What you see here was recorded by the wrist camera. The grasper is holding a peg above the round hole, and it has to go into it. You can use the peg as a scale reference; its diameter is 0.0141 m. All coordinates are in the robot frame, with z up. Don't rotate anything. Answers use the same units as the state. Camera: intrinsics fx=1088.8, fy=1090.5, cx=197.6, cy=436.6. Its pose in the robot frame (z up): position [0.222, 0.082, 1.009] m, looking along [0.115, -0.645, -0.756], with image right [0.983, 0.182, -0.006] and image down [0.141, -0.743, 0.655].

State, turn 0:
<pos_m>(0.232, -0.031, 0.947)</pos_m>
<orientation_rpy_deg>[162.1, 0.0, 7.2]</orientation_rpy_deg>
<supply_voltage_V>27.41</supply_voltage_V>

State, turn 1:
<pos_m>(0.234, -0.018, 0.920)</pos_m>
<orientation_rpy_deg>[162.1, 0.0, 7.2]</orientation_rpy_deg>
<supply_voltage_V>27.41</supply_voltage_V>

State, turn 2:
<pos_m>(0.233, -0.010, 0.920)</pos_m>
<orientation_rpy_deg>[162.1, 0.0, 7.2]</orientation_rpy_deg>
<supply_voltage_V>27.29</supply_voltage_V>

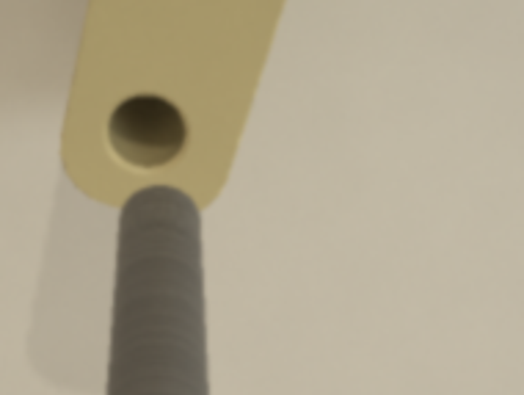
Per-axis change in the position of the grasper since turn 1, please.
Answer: (-0.001, 0.008, 0.000)
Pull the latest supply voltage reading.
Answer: 27.29 V
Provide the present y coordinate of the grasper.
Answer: -0.010
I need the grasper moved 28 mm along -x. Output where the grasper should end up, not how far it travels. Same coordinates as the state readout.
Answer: (0.205, -0.010, 0.920)
